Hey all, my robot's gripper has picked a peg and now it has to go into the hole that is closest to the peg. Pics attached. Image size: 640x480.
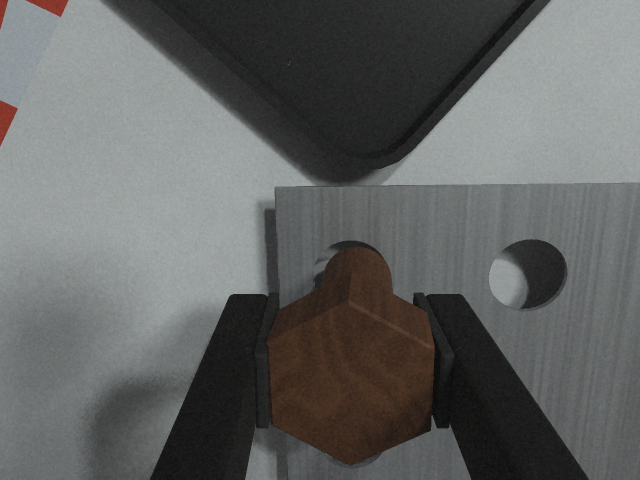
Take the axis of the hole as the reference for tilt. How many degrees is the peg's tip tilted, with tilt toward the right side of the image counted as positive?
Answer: 3°
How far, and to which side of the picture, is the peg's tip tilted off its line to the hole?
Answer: 3° to the right
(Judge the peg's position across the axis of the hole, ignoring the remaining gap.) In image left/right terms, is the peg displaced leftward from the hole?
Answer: No
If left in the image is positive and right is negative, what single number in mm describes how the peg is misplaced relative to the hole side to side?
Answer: -2 mm
